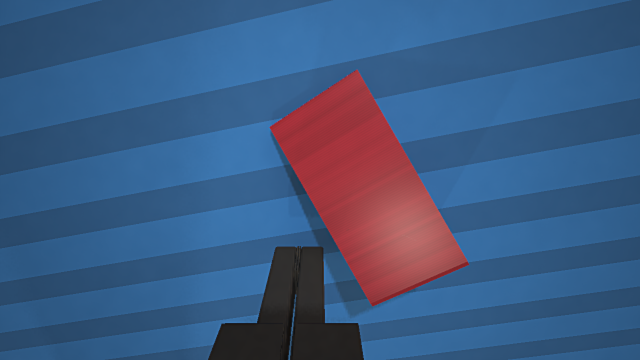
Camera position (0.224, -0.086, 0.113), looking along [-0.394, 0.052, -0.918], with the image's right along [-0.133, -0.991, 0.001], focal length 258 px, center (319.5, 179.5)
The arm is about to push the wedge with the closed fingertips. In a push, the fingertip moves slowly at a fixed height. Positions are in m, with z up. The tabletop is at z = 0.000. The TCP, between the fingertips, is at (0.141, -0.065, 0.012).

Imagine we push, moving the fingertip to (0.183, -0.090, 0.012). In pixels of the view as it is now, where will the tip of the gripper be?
(341, 171)

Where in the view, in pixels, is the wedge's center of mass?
(375, 206)

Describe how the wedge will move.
It slides, and turns clockwise by about 35° (seen from above).

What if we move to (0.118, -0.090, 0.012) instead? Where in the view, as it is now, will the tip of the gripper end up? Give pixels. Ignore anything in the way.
(353, 286)
